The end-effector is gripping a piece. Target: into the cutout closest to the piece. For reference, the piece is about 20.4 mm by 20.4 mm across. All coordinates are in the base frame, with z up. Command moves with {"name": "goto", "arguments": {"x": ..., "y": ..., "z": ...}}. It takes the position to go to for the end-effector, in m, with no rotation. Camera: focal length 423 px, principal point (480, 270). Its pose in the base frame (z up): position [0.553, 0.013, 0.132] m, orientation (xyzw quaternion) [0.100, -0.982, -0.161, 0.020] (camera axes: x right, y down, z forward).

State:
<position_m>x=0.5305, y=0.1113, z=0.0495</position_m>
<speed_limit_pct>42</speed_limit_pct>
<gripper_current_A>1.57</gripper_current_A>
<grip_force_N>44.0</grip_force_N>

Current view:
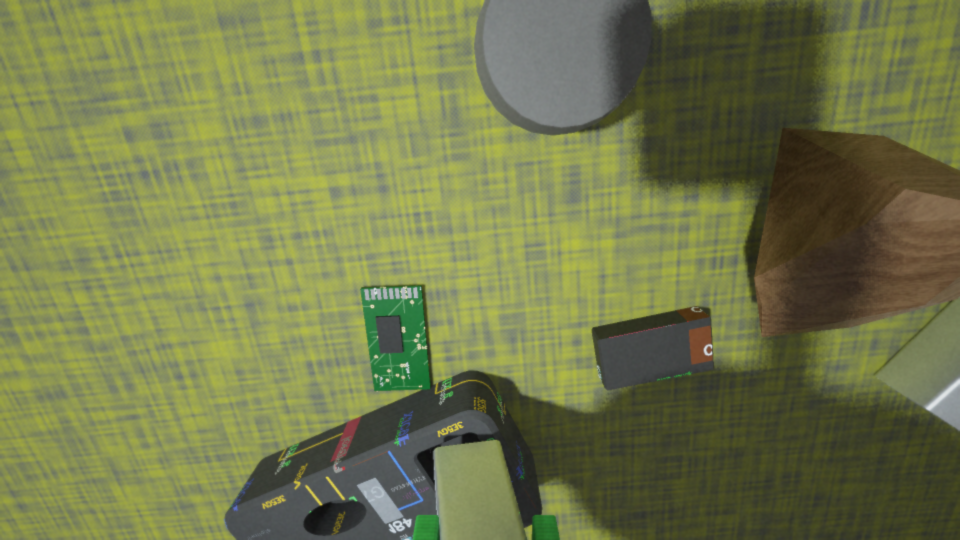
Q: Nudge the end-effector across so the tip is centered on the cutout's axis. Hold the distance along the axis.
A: {"name": "goto", "arguments": {"x": 0.5327, "y": 0.1155, "z": 0.0495}}
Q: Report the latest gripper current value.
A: 1.57 A
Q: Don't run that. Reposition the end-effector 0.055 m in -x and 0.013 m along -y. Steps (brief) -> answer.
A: Now at x=0.5305, y=0.1113, z=0.0495
Move by x=-0.0550, y=-0.0130, z=0.0000
x: 0.5305 - 0.0550 = 0.4755
y: 0.1113 - 0.0130 = 0.0983
z: 0.0495 + 0.0000 = 0.0495
Answer: {"name": "goto", "arguments": {"x": 0.4755, "y": 0.0983, "z": 0.0495}}
